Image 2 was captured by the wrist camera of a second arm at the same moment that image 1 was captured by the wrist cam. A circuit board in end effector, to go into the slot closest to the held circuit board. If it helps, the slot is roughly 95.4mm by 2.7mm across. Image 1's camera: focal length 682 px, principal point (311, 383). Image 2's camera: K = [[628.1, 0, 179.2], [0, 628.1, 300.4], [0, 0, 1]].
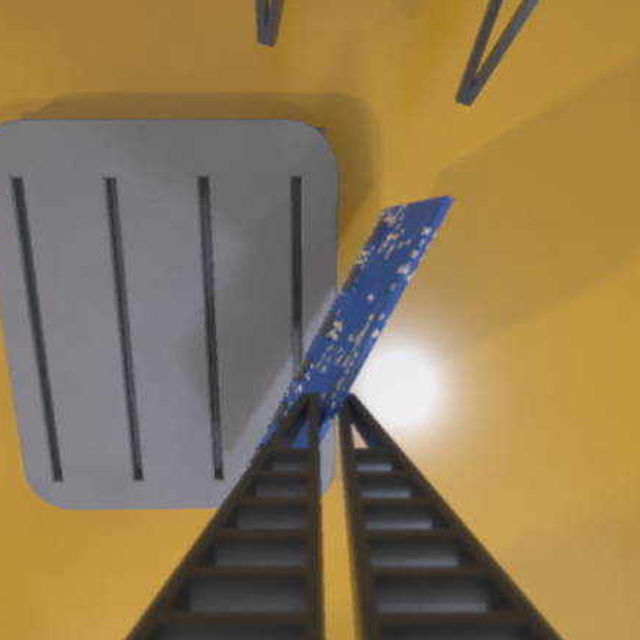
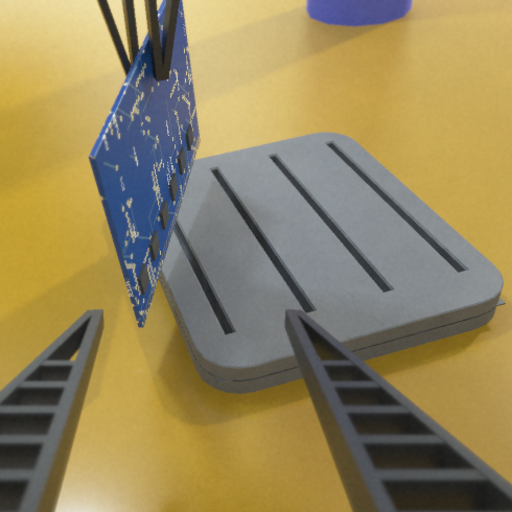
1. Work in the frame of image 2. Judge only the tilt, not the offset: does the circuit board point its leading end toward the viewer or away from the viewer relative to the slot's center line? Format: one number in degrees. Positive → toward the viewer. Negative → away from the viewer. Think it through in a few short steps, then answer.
If it were straight, the circuit board would be seen about 56° from end-on
It's seen about 48° from end-on
Its back end leans 56 - 48 = 8° toward the viewer, so its leading end points away from the viewer
So: -8
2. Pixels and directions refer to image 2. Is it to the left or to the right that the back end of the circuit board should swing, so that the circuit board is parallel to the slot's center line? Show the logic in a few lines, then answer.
Leading end at (173, 222)
50 mm back along its center line: (149, 94)
If it were straight, that would be at (157, 82)
The difference has a component of 8.5 px to the left
At about 3.4 px/mm, that's 8.5 / 3.4 = 2.5 mm
Its back end leans asin(2.5 / 50) = 3° that way, so its leading end points to the right
So: Right
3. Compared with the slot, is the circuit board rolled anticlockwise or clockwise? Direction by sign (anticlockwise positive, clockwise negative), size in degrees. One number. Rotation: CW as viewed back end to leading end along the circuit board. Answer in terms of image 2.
-28
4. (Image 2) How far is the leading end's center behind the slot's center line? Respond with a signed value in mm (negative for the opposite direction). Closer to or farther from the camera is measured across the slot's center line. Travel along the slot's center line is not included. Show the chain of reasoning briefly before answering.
Image 2: leading end at (173, 222), slot at (185, 245)
Image 1: leading end at (308, 355), slot at (298, 339)
Let g be the gap along the axis, d the offset away from image 2's camera, and s the offset to the right in image 2
s ≈ -3.3 mm
In image 2 it looks 8.4 mm out along the axis: 0.81 g + 0.59 d + 0.01 s = 8.4
In image 1 it looks 4.5 mm out along the axis: 0.27 g + 0.94 d - 0.19 s = 4.5
Solving: g = 9.4 mm, d = 1.4 mm
So: 1.4
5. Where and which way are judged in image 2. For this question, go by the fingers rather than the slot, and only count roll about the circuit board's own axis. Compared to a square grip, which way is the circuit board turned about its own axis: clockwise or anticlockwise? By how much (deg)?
Clockwise, 28 deg
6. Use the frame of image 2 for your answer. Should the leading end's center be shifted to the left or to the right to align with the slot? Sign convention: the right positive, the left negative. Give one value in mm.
3.3
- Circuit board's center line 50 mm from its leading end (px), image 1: (328, 392)
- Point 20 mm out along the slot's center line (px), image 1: (298, 358)
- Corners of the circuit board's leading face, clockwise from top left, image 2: (195, 144), (199, 144), (145, 322), (140, 321)
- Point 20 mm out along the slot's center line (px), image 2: (180, 197)
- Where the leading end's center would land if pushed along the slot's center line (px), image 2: (176, 243)
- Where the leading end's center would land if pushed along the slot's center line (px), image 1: (307, 346)
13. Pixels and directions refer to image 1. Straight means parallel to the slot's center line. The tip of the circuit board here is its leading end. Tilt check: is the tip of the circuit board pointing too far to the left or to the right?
left
